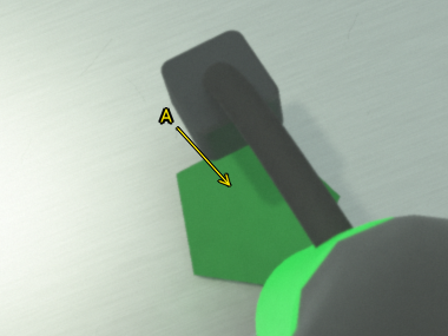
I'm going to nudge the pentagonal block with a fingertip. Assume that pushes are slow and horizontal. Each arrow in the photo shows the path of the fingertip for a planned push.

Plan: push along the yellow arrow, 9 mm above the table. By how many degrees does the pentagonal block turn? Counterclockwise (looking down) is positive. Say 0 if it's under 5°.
0
